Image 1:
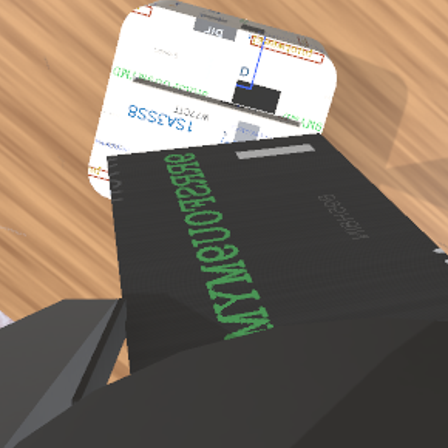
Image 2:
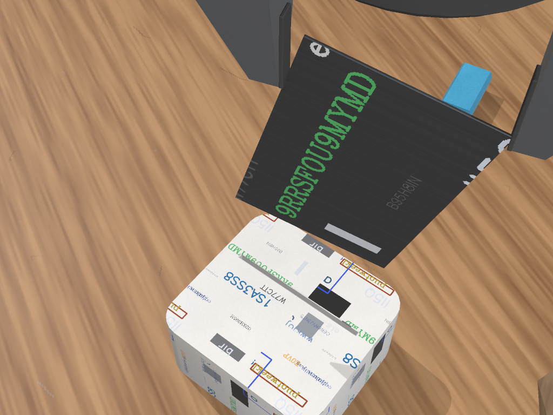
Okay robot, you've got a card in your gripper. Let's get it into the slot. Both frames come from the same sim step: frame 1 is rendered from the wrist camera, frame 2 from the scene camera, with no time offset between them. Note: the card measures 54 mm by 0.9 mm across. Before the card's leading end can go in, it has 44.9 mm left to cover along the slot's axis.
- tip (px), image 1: x=217, y=145
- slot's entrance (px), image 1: x=216, y=102
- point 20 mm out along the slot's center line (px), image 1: x=210, y=116
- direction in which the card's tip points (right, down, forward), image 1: [-0.26, -0.25, 0.93]
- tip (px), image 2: x=310, y=232
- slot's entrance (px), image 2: x=296, y=293
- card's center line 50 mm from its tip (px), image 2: x=359, y=160
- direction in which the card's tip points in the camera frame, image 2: [-0.23, 0.42, 0.88]
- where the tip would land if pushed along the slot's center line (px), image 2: x=305, y=299
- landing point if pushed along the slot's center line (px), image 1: x=229, y=106

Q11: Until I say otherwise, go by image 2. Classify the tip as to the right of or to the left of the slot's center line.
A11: right

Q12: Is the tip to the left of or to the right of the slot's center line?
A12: right

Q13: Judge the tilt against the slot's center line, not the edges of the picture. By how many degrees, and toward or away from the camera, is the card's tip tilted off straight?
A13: 10 degrees, away from the camera.

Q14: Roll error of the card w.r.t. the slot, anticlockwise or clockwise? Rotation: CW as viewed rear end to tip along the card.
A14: anticlockwise

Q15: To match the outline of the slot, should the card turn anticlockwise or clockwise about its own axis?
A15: clockwise

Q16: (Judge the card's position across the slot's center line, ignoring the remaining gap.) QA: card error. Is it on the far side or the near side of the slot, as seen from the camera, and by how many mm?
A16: Near side, 2.6 mm

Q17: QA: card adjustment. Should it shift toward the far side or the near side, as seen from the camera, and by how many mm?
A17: Far side, 2.6 mm

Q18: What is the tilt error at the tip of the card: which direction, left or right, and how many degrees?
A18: Left, 14°

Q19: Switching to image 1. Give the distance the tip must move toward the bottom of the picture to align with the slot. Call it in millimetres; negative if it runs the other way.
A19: -1.4

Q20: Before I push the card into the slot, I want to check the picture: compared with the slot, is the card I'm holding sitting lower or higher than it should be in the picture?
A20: lower
